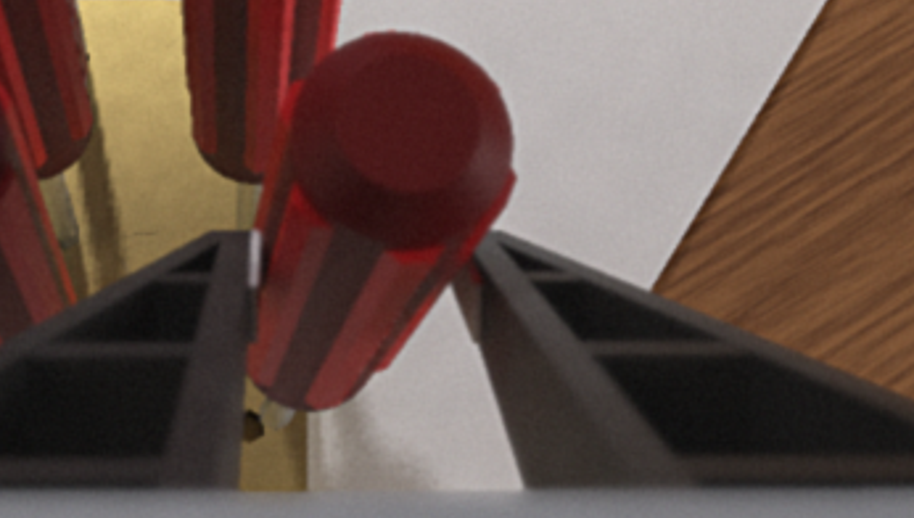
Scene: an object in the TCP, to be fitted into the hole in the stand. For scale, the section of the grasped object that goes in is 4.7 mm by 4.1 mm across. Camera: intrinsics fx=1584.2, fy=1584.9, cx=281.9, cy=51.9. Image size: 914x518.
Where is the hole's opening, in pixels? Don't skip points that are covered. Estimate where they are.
(248, 426)

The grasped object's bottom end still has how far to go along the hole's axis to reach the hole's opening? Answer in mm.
Unclear from nearly end-on: about 0 to 24 mm. A look from the side would help.

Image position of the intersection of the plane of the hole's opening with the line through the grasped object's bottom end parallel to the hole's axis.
(273, 428)

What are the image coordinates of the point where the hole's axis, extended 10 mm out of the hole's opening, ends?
(249, 412)

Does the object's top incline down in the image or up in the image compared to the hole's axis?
down

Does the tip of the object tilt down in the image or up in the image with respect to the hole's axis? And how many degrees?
2° up

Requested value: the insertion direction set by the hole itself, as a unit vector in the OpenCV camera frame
[-0.03, 0.41, 0.91]

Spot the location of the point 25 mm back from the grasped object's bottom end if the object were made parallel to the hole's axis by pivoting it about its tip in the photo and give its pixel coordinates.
(279, 375)

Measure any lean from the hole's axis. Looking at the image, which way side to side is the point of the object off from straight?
Left

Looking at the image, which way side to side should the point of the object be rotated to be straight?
Right

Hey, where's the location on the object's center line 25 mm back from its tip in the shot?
(289, 383)

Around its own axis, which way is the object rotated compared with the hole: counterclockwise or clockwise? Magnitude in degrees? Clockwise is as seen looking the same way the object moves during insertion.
0°

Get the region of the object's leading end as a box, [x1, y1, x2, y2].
[260, 399, 288, 430]

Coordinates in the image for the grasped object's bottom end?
(274, 415)
